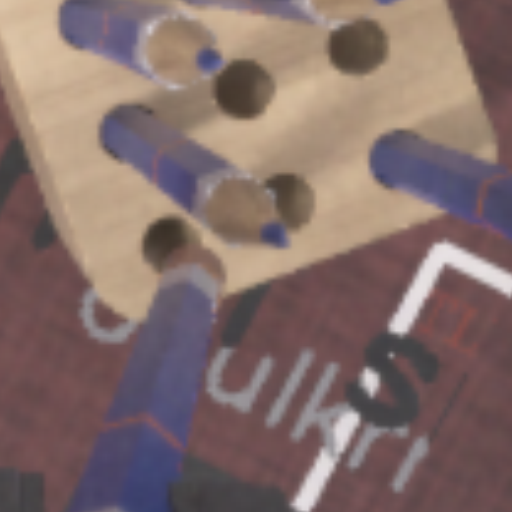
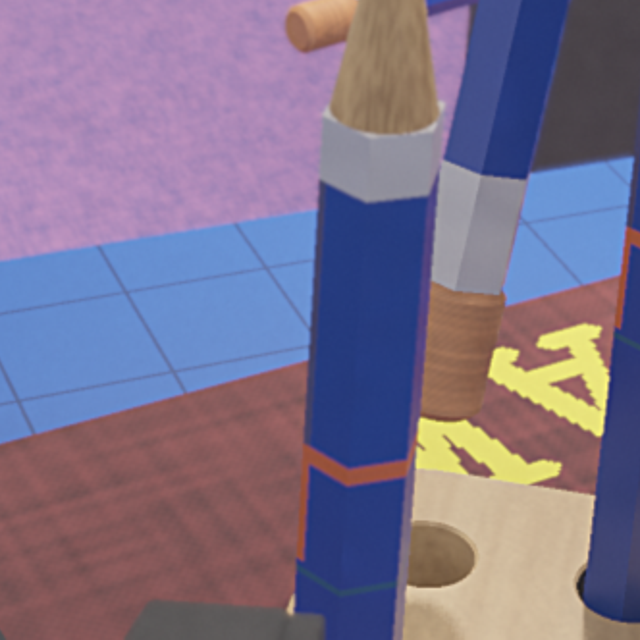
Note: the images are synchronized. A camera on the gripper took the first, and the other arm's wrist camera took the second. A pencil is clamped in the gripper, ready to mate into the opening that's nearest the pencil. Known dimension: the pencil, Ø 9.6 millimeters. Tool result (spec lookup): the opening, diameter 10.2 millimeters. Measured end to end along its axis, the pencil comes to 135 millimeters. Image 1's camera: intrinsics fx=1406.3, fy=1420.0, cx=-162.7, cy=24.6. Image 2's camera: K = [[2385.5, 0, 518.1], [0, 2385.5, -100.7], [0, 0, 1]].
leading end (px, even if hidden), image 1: (195, 273)
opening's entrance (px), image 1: (172, 245)
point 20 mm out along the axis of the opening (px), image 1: (199, 272)
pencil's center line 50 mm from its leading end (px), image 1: (168, 361)
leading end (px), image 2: (431, 407)
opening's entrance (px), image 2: (425, 553)
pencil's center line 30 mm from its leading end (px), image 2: (498, 116)
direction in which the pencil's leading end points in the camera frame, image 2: [-0.22, 0.97, 0.12]
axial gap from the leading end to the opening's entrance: 17.2 mm
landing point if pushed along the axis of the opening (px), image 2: (420, 550)
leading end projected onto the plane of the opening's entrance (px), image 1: (171, 250)
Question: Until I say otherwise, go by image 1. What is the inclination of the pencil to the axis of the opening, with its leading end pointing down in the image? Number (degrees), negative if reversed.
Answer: -0.2
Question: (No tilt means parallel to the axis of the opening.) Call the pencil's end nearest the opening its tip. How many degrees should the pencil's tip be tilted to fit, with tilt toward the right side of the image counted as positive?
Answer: -16.8°
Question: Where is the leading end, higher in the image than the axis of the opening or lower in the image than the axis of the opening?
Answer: lower
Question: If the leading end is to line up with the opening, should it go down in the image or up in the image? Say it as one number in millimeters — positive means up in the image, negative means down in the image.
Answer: 0.7
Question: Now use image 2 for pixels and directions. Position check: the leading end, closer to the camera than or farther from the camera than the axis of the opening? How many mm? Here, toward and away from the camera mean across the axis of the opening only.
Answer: farther, 0.4 mm
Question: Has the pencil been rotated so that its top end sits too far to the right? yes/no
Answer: yes
